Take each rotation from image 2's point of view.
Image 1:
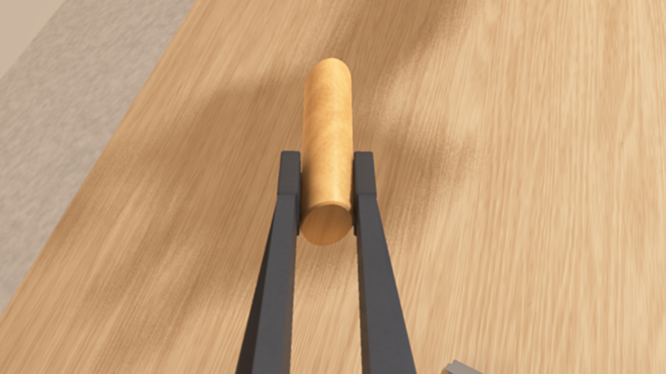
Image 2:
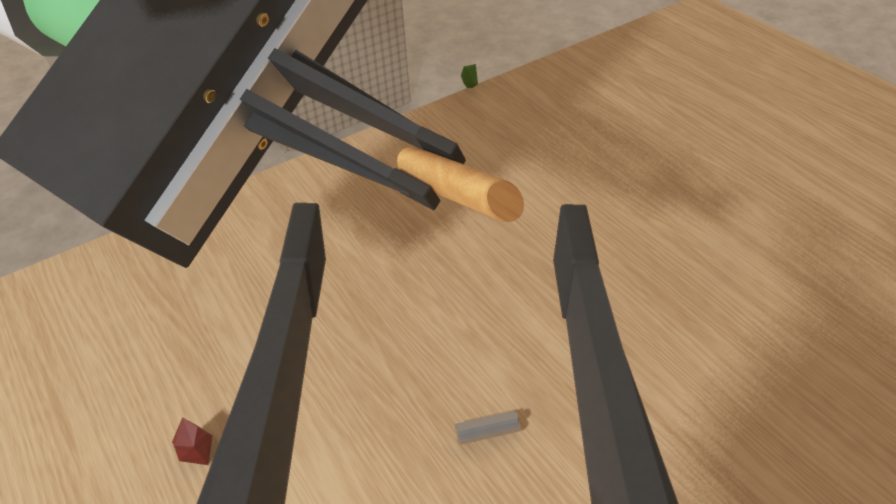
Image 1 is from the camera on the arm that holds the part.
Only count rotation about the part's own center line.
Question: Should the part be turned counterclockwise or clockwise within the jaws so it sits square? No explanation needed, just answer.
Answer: clockwise
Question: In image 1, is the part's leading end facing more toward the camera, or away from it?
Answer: away
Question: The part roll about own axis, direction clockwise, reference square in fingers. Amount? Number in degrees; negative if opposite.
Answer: -7.9
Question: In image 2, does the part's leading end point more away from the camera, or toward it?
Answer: toward
